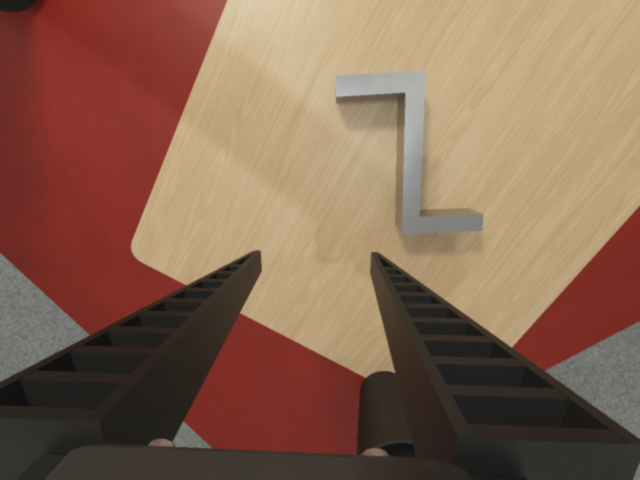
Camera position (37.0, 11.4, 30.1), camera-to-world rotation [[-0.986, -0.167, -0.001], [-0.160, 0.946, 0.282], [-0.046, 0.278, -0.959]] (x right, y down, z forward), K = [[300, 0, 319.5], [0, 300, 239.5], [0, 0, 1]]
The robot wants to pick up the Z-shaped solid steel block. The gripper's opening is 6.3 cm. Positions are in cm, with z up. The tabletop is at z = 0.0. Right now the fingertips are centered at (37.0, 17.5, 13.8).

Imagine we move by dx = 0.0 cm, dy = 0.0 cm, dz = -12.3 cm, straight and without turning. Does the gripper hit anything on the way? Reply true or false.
false

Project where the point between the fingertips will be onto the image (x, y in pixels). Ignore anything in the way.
(323, 217)

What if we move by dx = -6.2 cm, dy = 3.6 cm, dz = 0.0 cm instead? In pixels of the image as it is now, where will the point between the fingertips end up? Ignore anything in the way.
(407, 333)

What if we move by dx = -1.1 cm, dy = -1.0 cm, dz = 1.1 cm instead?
(338, 254)

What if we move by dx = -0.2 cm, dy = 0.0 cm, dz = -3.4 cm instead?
(321, 245)

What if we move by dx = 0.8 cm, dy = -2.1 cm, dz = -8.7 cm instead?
(316, 200)

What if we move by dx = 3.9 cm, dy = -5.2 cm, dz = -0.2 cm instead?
(258, 158)

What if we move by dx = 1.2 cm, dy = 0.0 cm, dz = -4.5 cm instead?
(303, 237)

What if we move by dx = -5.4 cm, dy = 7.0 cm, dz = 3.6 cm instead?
(391, 424)

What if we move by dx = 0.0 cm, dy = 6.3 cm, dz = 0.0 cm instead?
(300, 353)
